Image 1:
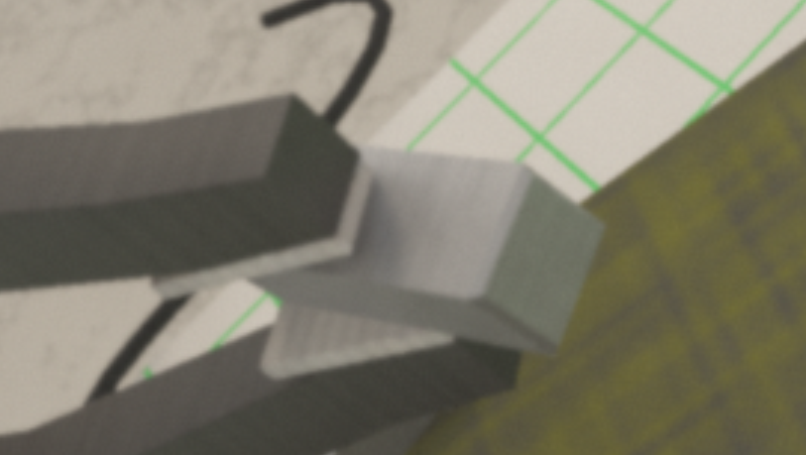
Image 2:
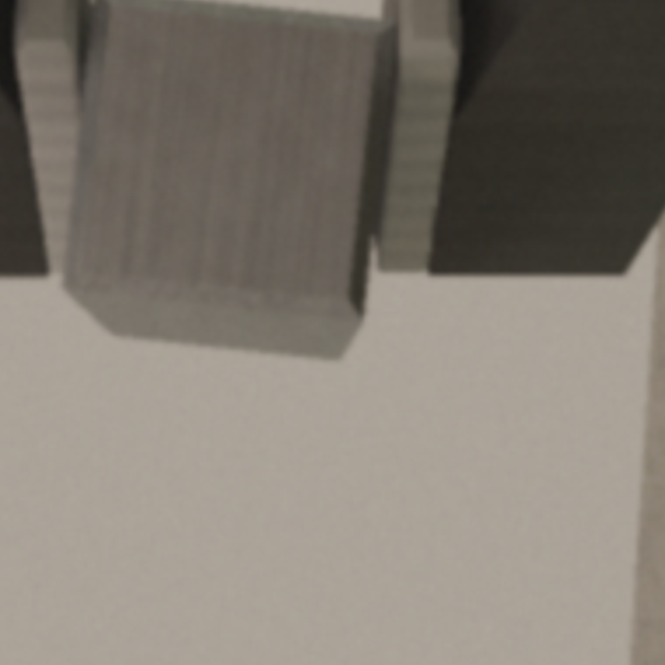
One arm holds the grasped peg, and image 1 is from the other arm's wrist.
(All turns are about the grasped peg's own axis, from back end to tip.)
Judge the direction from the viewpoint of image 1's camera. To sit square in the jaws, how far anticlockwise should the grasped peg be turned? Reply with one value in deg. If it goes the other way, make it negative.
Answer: -6.6
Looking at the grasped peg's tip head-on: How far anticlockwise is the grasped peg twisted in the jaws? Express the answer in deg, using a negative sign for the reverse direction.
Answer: 6.6
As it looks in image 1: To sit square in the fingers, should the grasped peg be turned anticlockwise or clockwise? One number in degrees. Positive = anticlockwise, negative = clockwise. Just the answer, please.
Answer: -6.6
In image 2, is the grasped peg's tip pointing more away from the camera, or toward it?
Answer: Away
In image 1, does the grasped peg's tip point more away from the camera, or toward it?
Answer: Toward
